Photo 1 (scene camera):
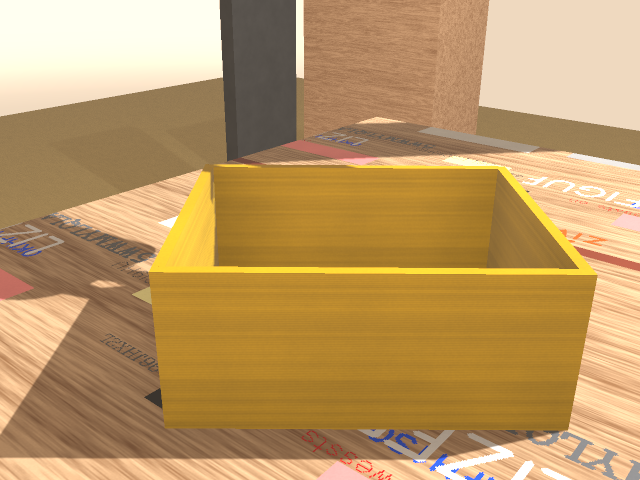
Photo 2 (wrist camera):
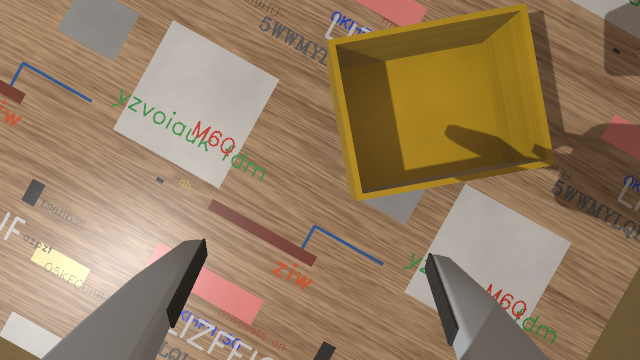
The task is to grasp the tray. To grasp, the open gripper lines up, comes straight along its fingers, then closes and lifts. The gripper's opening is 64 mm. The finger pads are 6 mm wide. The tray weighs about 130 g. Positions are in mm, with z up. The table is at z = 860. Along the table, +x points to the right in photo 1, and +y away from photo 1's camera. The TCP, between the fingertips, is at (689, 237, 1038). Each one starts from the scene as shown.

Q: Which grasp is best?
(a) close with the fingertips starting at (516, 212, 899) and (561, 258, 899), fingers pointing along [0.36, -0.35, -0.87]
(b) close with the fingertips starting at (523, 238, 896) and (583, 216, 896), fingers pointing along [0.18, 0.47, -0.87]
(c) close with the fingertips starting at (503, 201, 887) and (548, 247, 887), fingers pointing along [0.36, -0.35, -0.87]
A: (b)

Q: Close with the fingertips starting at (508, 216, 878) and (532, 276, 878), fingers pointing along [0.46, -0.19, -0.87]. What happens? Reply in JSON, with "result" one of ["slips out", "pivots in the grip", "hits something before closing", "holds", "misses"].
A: {"result": "misses"}

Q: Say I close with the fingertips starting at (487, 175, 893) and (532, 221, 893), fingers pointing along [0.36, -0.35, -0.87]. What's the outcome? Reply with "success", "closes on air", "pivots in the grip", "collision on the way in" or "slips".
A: collision on the way in

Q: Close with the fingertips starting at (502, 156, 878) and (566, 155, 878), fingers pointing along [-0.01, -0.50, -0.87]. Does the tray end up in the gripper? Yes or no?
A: Yes

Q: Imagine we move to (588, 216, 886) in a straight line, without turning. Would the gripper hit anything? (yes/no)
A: yes

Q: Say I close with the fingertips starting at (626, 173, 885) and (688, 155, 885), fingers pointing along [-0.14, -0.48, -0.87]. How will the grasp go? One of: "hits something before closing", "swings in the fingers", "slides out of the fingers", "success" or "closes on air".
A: success
